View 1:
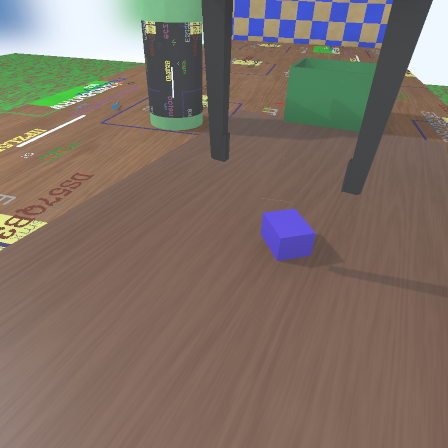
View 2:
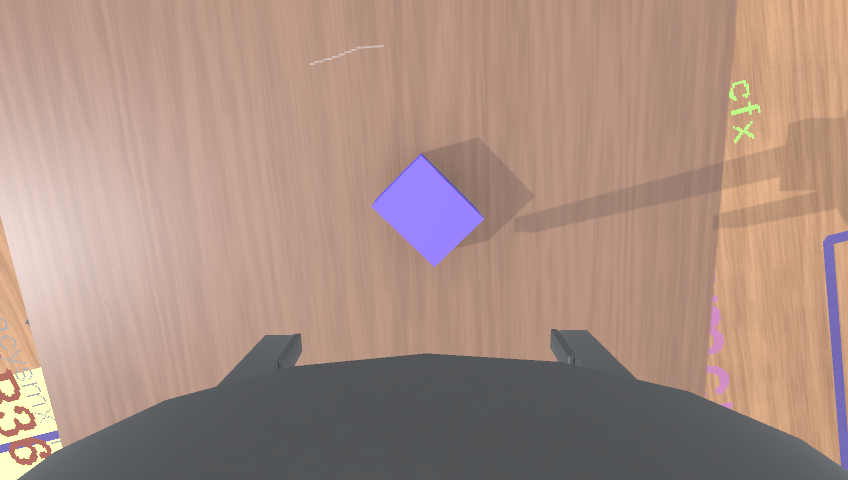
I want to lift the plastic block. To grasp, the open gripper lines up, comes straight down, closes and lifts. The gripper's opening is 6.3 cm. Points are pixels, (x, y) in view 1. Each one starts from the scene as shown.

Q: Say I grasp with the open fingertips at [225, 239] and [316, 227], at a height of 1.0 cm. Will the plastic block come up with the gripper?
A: Yes

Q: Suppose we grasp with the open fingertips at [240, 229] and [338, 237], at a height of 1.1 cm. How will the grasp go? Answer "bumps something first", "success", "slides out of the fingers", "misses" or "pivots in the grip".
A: success

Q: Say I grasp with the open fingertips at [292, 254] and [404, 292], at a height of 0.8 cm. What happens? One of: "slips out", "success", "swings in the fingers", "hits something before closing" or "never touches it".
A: hits something before closing
